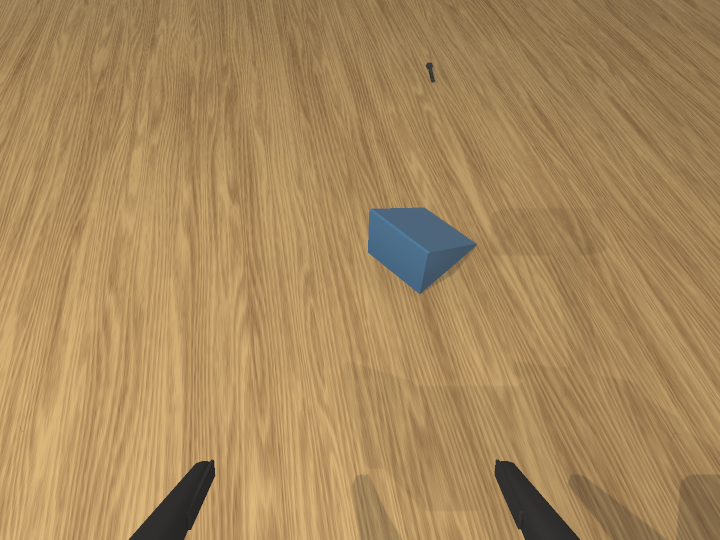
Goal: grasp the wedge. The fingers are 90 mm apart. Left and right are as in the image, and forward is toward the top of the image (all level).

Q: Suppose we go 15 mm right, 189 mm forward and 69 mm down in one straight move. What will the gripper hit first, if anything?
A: Nothing
